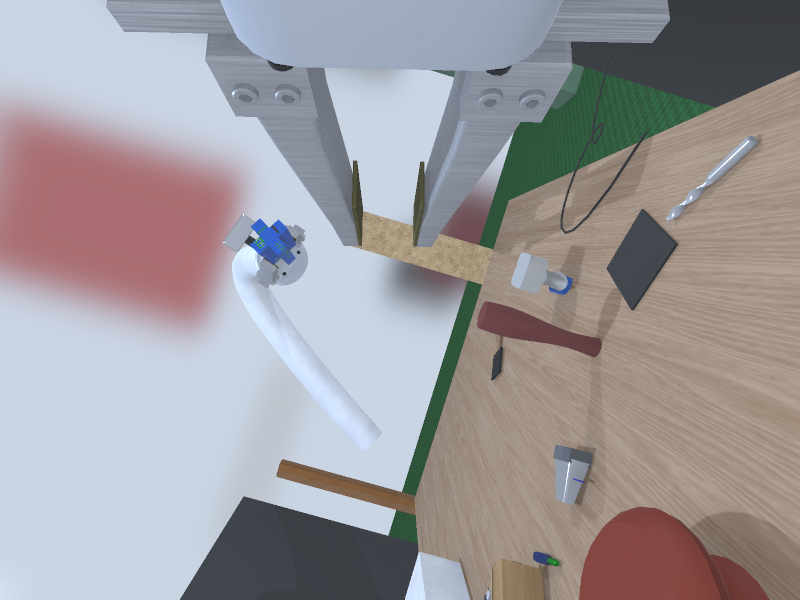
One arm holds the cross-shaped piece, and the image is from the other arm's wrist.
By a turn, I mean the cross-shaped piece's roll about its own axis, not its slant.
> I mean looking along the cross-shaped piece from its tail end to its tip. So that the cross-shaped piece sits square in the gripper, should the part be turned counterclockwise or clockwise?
Clockwise
